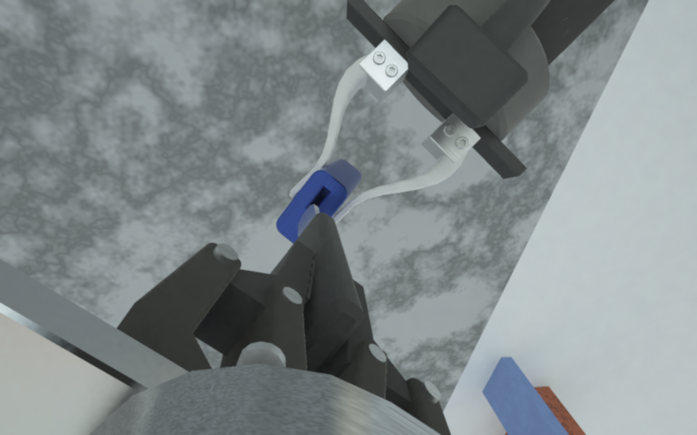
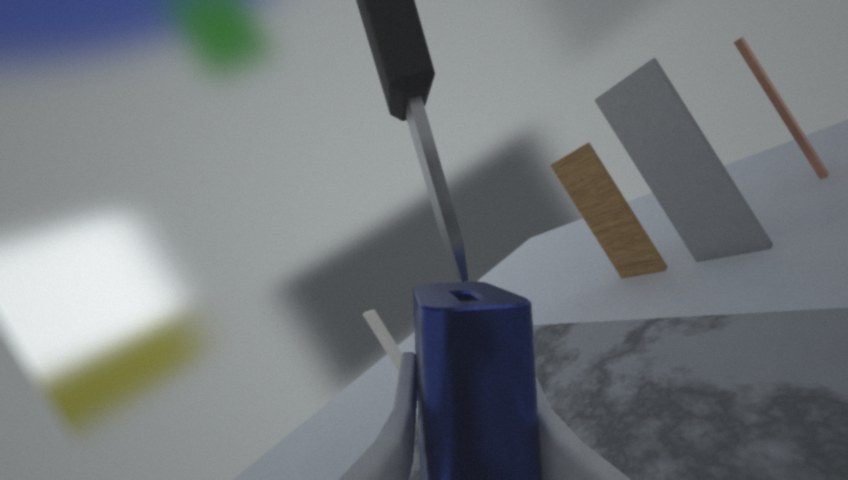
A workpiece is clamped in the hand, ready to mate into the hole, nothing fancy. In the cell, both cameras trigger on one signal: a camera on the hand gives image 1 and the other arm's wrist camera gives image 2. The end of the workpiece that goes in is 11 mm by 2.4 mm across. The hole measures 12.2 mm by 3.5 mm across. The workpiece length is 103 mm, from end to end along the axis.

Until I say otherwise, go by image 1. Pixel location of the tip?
(307, 210)

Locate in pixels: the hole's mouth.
(317, 200)

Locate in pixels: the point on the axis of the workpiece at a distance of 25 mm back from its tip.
(309, 229)

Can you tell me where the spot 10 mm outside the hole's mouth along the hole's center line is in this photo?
(312, 204)

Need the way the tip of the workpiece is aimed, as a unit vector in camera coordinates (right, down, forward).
[-0.12, -0.28, 0.95]

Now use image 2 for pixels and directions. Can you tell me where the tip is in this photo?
(462, 278)

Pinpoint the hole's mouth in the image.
(466, 294)

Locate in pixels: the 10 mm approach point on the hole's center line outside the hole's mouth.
(464, 240)

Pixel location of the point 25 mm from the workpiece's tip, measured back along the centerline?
(427, 157)

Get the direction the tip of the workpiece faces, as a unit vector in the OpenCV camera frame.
[0.28, 0.96, 0.08]

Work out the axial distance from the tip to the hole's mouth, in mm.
2

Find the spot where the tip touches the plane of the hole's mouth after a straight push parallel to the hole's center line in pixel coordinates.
(463, 290)

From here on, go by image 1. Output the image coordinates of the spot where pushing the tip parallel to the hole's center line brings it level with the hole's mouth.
(308, 209)

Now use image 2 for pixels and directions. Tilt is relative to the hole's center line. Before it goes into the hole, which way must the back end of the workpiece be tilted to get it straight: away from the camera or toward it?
The back end must be tilted 9° away from the camera.

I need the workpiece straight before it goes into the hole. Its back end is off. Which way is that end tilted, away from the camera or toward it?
Toward the camera.

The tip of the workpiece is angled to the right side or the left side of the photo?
It is angled to the right side.

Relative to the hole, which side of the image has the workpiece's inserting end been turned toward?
Right

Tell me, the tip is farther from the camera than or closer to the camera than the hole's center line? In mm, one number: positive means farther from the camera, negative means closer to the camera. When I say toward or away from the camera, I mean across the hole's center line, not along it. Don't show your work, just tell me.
+6

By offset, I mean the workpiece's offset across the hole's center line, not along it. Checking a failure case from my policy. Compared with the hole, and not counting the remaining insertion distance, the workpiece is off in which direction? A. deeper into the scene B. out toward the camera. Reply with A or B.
A

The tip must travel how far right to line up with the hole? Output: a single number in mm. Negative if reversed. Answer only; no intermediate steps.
+1
